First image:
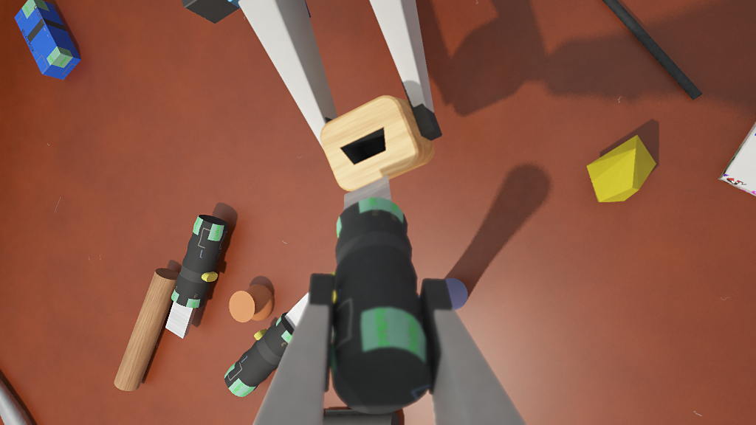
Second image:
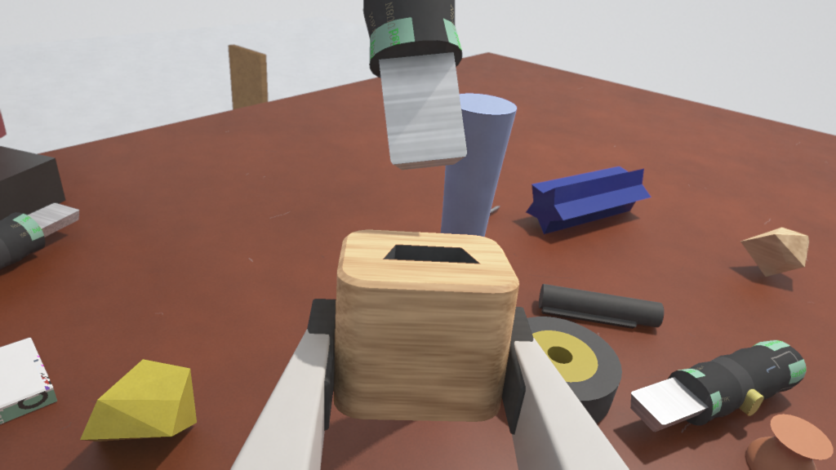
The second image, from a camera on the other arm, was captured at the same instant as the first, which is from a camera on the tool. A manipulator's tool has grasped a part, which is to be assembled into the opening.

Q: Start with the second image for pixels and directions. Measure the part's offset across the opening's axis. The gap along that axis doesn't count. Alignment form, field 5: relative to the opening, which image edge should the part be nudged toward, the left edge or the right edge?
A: Right edge
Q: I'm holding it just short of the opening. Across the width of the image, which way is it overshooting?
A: To the left.
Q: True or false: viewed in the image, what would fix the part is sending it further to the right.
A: True
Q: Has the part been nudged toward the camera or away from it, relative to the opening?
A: Away from it
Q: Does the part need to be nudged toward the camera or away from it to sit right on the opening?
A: Toward it
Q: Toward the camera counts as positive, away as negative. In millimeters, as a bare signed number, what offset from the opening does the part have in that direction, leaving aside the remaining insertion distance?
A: -15.4
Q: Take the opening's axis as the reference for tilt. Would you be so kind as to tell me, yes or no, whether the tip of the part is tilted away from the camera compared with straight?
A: No
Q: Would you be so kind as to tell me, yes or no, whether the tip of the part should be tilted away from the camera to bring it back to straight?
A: Yes
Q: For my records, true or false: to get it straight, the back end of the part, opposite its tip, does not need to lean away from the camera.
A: True
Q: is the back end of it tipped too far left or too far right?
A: left
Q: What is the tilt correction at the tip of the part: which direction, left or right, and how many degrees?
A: Left, 12°
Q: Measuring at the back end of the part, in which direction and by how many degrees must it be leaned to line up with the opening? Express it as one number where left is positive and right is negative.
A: -12°
